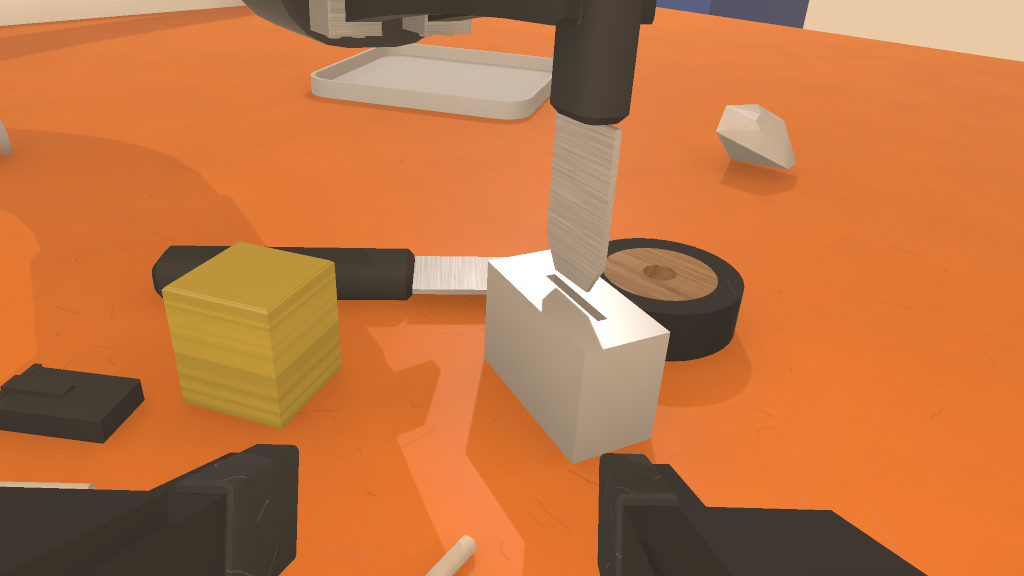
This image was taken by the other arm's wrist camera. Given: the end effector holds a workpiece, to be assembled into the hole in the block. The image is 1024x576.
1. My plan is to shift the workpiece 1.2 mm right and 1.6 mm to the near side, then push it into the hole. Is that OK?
No. Tilt the workpiece's top 3 degrees to the near side, pivoting on its leading end. Then make that move, and guide it straight in.
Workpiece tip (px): (571, 280)
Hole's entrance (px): (575, 296)
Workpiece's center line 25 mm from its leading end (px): (581, 182)
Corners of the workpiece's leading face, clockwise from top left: (555, 269), (558, 269), (589, 291), (586, 292)
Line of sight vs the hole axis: 61 degrees
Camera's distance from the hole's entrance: 18.2 cm
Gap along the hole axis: 3.5 mm
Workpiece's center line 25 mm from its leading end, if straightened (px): (581, 184)
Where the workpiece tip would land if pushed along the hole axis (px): (570, 292)
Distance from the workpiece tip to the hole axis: 2.0 mm
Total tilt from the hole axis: 3 degrees
